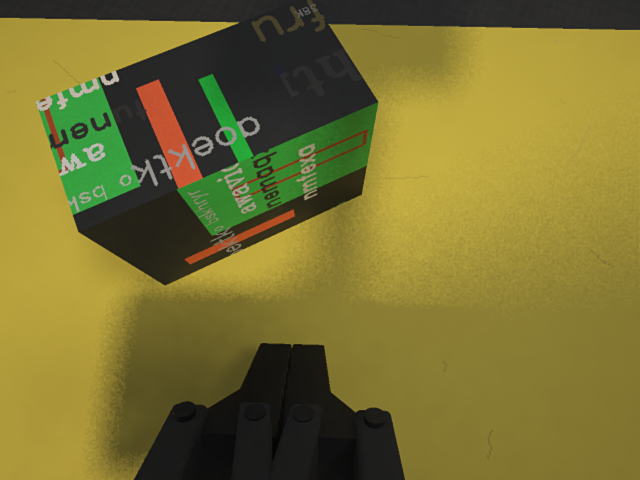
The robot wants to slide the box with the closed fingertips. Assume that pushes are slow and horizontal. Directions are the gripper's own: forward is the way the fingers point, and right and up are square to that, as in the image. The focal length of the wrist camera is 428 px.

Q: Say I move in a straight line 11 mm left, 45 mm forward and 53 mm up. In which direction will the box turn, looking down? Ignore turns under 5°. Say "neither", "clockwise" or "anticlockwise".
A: anticlockwise

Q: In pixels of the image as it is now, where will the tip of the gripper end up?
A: [271, 160]

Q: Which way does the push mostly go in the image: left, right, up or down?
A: up

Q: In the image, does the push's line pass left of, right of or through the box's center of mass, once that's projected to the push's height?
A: Right of it
